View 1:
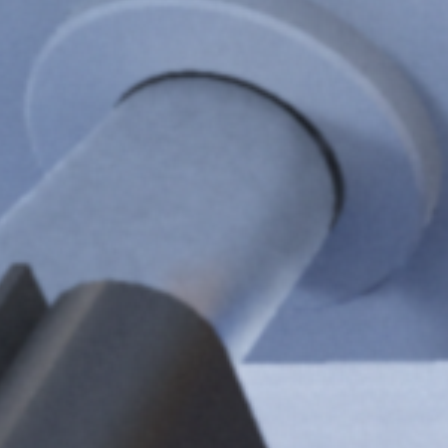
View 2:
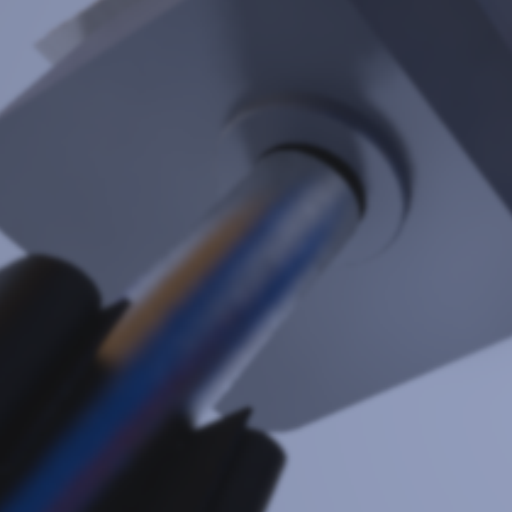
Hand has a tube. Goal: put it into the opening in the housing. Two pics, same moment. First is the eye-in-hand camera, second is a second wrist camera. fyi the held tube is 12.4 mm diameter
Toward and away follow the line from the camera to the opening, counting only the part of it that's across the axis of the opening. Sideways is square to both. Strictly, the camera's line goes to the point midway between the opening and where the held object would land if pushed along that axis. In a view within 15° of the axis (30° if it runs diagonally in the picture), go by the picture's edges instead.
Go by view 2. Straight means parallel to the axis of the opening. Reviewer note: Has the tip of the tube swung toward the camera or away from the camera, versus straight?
The tip has swung 9° toward the camera.
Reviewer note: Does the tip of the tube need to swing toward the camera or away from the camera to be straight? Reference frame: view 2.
The tip needs to swing 9° away from the camera.
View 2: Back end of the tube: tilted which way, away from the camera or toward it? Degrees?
Away from the camera, 9°
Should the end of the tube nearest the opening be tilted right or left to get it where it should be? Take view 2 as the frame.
left
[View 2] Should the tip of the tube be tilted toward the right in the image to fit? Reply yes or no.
no
